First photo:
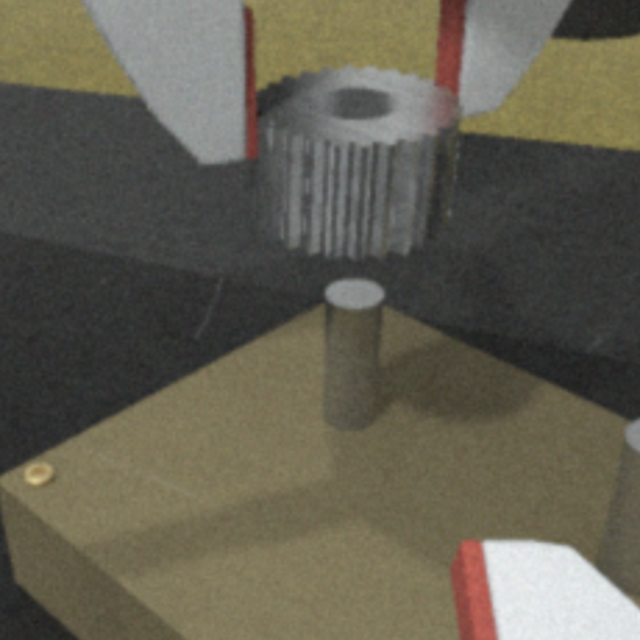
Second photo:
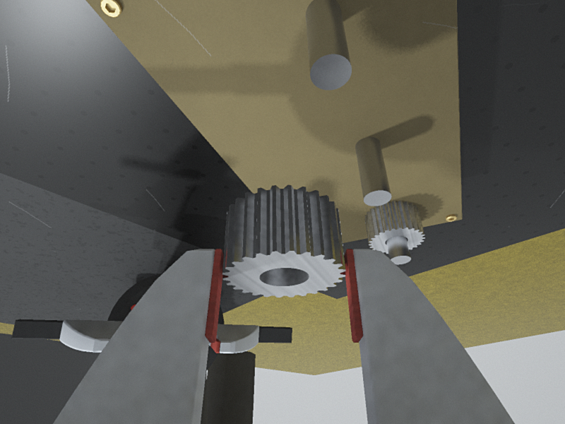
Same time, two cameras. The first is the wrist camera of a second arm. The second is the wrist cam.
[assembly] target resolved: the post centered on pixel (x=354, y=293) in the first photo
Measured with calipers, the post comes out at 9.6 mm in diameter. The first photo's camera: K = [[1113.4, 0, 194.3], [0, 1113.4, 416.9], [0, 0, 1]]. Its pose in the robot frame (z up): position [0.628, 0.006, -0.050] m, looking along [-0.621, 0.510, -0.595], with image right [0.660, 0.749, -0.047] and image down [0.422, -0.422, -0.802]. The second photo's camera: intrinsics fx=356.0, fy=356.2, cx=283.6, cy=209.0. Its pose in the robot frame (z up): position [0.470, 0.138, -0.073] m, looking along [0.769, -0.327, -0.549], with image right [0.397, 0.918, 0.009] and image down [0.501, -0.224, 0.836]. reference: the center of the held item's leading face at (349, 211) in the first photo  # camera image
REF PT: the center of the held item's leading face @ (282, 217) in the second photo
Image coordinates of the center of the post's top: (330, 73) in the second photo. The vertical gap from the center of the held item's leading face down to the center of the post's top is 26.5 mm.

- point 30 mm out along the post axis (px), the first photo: (362, 119)
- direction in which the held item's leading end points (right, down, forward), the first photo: [0.03, 0.80, 0.61]
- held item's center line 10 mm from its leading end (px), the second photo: (283, 255)
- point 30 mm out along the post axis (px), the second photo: (343, 174)
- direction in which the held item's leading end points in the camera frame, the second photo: [-0.02, -0.85, 0.53]
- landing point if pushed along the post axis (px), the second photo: (282, 137)
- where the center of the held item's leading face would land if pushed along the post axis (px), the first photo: (342, 373)
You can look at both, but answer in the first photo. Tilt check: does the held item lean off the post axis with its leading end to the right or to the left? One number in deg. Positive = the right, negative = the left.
-1
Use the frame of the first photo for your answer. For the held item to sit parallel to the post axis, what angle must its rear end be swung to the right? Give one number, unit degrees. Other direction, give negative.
-1
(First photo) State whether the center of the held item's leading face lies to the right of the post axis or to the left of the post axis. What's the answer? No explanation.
left
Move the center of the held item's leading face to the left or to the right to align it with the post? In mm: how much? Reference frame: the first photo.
1.3 mm right
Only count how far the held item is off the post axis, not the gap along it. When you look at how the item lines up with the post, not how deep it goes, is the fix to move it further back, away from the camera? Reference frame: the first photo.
Yes
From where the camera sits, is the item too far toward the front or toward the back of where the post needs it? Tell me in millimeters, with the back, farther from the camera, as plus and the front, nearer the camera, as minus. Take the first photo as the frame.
-23.6 mm
